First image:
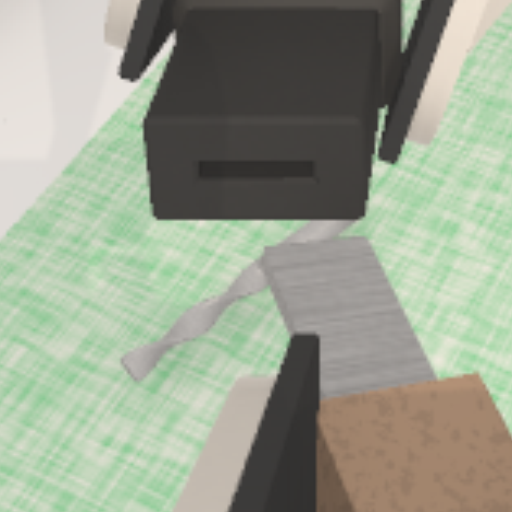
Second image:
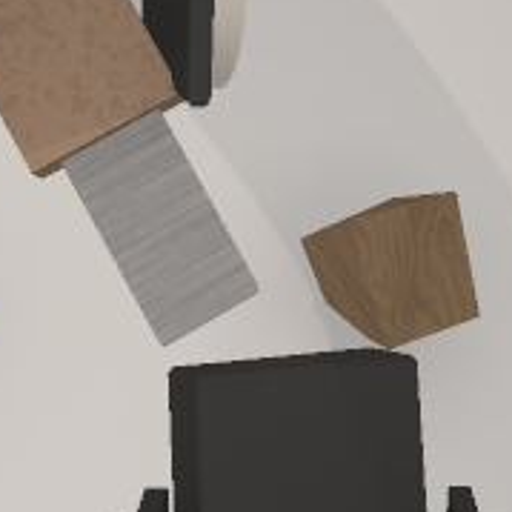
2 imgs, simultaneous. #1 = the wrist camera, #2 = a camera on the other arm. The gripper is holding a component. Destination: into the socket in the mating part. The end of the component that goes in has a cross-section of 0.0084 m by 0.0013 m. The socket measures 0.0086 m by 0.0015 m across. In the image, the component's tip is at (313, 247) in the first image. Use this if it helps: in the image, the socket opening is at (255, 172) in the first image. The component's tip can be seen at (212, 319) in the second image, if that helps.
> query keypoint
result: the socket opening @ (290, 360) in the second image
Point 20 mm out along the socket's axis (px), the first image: (205, 359)
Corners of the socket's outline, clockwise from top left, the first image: (197, 164), (311, 163), (312, 180), (198, 181)

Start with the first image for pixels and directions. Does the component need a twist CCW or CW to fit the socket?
It needs a 15° twist CCW.
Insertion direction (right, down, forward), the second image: [0.06, 0.99, -0.12]
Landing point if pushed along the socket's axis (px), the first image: (318, 221)

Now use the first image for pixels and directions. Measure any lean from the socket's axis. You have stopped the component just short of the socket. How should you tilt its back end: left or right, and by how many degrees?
Left, 26°

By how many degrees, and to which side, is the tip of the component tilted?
26° to the left
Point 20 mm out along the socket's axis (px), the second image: (276, 88)

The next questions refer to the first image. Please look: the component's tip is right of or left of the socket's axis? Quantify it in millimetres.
5 mm right

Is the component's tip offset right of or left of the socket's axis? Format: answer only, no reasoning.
Right
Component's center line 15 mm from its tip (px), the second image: (117, 146)

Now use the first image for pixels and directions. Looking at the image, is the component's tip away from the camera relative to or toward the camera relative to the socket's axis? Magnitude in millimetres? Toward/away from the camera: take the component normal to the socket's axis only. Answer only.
3 mm away

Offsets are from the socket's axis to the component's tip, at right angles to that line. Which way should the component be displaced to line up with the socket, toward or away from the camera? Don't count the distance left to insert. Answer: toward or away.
toward

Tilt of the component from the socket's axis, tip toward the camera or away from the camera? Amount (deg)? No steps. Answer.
4° toward

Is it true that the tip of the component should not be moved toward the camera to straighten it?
Yes
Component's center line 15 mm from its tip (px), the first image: (383, 402)
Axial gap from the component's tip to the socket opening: 3 mm
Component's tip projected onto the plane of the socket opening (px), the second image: (214, 362)
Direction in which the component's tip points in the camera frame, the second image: [0.50, 0.86, -0.10]
